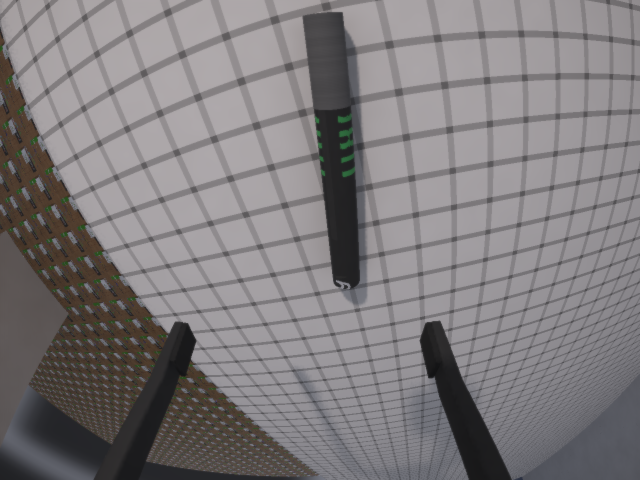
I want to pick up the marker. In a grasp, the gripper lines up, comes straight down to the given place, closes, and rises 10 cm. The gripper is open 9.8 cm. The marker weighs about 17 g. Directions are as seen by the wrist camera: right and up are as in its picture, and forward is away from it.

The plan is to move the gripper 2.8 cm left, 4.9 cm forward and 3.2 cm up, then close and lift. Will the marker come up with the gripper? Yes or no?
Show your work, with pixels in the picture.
Open fingertips: (179, 253) and (346, 251)
Their height above the table: 0.8 cm
Way in: a finger hits the marker at (347, 269).
Answer: No

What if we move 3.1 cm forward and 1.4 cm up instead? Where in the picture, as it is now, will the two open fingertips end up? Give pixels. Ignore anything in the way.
(213, 289) and (404, 287)

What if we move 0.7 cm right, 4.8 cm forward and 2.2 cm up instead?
(233, 270) and (408, 268)

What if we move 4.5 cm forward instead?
(222, 309) and (397, 308)
